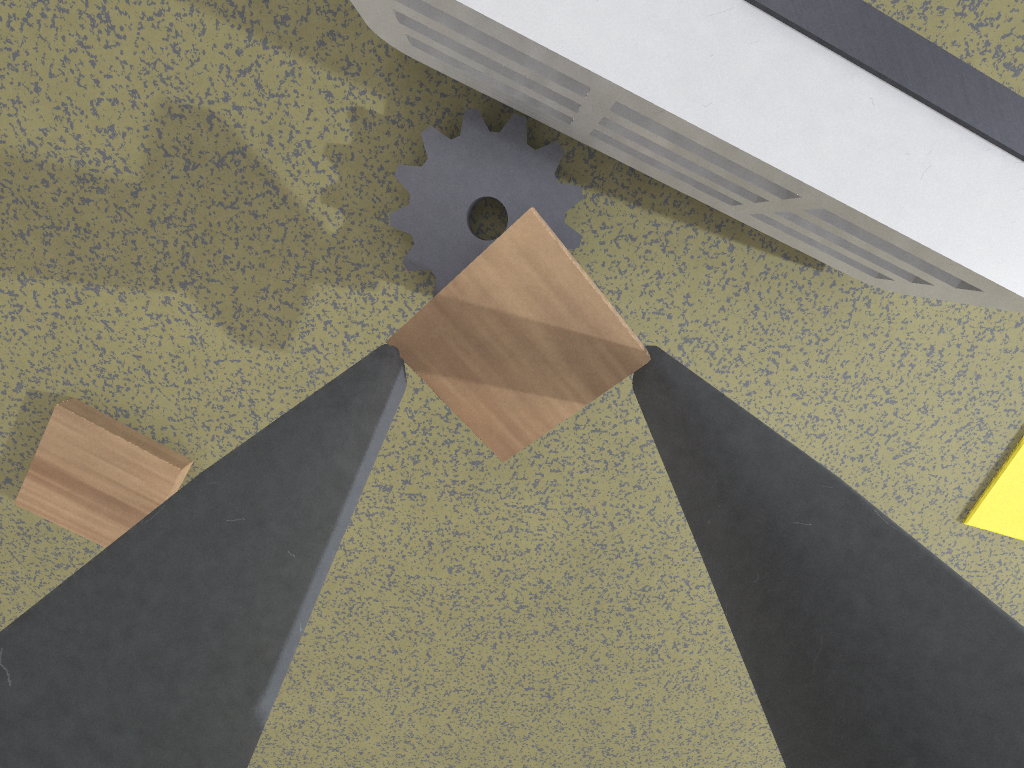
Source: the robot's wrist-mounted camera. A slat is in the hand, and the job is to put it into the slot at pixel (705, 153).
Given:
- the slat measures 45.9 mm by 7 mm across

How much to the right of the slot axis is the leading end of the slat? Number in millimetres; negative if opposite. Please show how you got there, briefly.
Leading end at [593, 284], slot at [705, 153]
Gap along the axis ≈ 35.5 mm
Pushed straight in, it lands at [666, 132]
Its miss has a component of 44.4 px to the left
Scale that way ≈ 4.57 px/mm
Offset = 44.4 / 4.57 = 9.7 mm
Final answer: -9.7
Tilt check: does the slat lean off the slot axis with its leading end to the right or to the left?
Right
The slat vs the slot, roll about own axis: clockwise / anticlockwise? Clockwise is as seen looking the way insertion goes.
Anticlockwise
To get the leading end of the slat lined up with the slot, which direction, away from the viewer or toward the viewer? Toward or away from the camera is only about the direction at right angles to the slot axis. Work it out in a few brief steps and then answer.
Leading end at [593, 284], slot at [705, 153]
Gap along the axis ≈ 35.5 mm
Pushed straight in, it lands at [666, 132]
Its miss has a component of 4.7 px toward the viewer
Scale that way ≈ 1.47 px/mm
Offset = 4.7 / 1.47 = 3.2 mm
Final answer: Away
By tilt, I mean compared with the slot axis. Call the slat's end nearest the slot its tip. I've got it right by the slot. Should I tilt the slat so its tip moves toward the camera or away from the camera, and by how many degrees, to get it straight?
Tip away from the camera, 3°
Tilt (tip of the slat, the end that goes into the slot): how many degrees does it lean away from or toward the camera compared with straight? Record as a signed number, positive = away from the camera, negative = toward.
-3°
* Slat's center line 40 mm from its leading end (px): [474, 379]
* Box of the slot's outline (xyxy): [608, 101, 802, 199]
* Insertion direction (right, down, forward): [0.40, -0.87, -0.28]
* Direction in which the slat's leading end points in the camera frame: [0.75, -0.57, -0.34]
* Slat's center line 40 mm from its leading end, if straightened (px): [526, 426]
